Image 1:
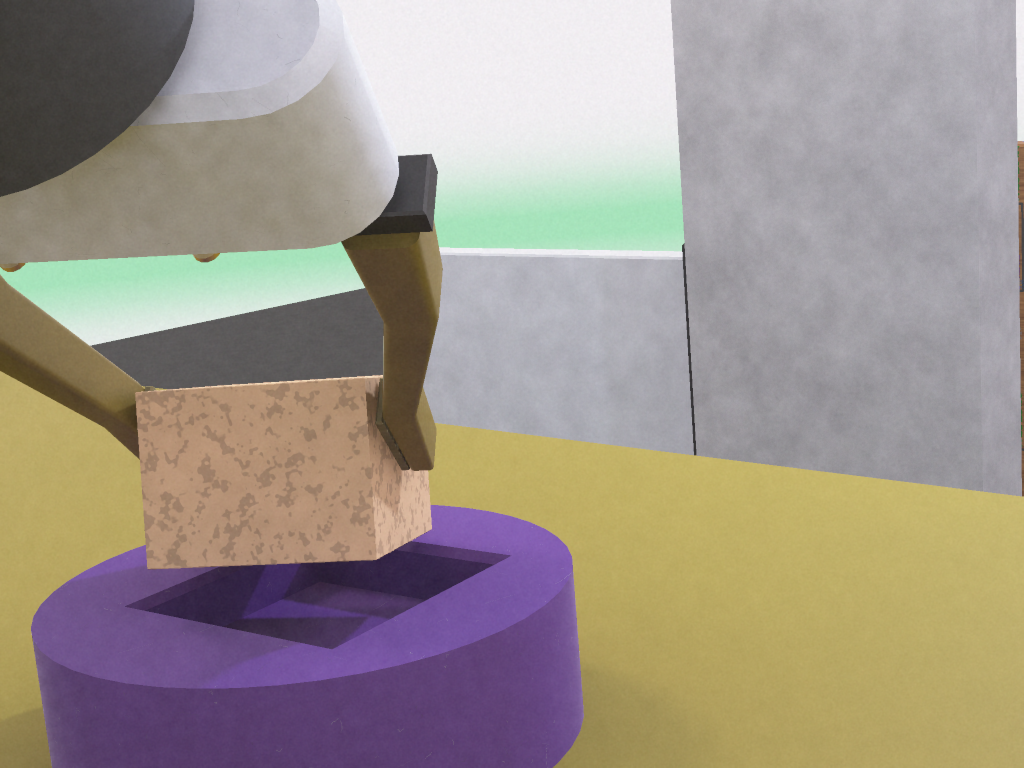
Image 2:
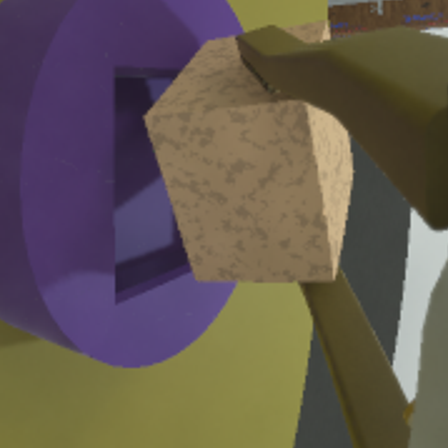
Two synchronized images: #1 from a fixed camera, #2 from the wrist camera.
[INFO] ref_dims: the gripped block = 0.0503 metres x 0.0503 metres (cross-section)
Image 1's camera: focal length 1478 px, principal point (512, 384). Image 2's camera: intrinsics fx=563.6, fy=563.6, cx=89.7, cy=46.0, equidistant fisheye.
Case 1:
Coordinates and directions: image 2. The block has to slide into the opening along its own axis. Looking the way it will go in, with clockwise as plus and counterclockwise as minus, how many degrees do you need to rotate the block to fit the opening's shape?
+26°
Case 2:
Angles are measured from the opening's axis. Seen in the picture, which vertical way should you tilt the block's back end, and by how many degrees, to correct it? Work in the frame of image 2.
Down, 7°
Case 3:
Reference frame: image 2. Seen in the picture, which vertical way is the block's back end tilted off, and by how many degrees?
Up, 7°
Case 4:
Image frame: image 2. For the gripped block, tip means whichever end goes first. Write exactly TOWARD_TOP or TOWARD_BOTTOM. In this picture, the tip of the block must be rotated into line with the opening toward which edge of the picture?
TOWARD_TOP
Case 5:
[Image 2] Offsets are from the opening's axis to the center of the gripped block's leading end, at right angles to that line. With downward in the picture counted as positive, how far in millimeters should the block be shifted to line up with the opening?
+6 mm
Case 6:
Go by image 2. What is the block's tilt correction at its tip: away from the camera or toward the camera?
The tip needs 8° away from the camera.
